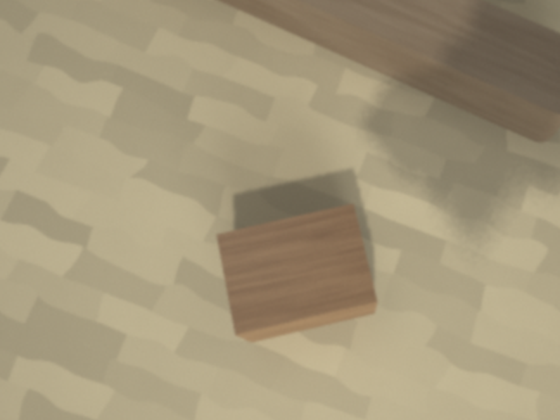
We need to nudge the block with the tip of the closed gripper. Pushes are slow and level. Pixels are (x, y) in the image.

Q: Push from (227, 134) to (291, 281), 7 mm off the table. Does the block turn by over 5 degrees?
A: Yes

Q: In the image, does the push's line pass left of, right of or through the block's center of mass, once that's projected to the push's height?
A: Left of it

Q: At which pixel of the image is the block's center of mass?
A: (300, 276)

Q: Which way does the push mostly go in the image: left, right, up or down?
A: down
